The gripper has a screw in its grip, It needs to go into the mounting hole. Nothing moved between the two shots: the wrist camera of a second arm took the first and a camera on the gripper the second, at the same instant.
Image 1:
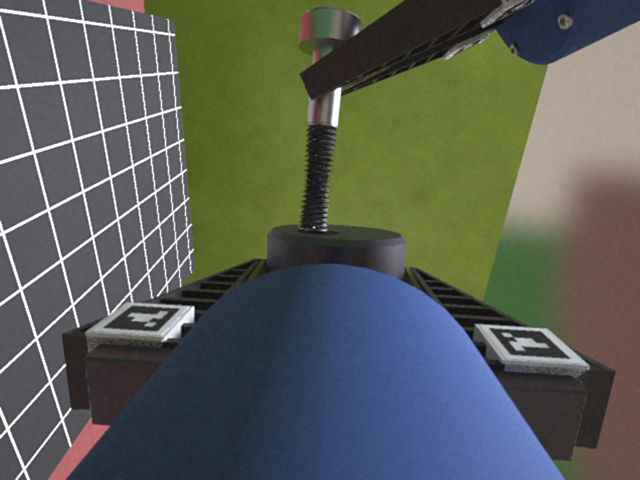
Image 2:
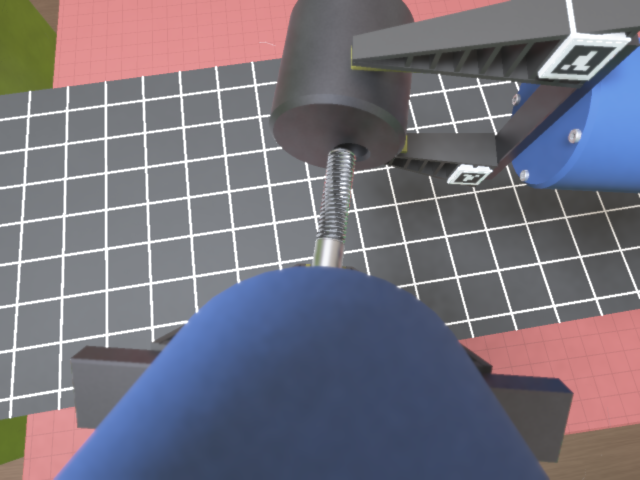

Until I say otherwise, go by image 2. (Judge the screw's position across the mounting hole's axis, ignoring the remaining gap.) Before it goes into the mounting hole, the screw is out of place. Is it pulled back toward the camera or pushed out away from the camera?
Pushed out
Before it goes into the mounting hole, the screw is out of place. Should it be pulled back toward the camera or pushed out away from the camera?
Pulled back
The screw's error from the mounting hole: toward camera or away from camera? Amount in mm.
Away from camera, 2.5 mm.
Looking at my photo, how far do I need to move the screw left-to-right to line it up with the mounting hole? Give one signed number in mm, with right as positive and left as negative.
+3.8 mm
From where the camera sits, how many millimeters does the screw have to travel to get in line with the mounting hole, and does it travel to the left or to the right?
3.8 mm, to the right
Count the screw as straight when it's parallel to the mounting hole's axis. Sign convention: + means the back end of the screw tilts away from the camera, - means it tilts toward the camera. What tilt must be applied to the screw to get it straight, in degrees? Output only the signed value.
+3
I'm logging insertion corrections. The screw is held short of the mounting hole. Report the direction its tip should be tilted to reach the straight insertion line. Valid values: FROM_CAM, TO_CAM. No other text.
TO_CAM
